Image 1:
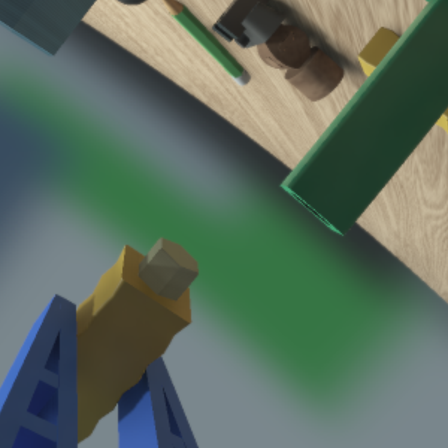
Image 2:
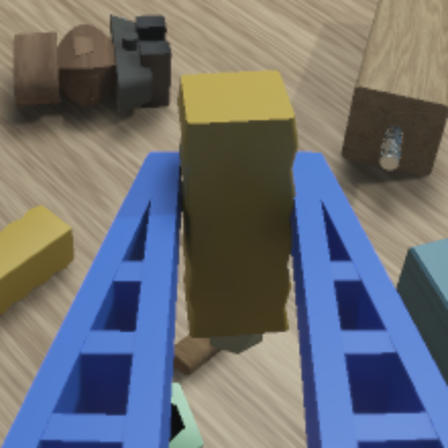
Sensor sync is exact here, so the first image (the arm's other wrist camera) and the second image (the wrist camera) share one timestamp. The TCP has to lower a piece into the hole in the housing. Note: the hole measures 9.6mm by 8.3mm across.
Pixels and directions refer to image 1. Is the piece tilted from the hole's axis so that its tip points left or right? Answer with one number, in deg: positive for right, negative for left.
0.9
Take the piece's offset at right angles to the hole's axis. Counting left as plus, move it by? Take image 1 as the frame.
-12.0 mm
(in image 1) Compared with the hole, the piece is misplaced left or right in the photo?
Left
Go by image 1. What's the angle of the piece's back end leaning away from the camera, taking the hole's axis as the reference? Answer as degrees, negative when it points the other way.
11.1
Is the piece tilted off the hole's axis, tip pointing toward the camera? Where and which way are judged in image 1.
Yes
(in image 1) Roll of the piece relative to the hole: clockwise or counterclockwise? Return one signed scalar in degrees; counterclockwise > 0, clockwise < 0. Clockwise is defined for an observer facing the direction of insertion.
-14.8
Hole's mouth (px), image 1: [310, 209]
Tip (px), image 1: [180, 254]
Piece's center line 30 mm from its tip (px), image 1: [83, 372]
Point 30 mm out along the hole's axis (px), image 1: [198, 342]
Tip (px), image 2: [234, 334]
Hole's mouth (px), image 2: [157, 422]
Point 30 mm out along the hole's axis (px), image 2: [159, 312]
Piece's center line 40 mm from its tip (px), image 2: [235, 102]
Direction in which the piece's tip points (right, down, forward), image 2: [0.00, 0.82, 0.57]
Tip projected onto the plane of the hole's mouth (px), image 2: [225, 404]
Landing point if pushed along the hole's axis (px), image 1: [255, 162]
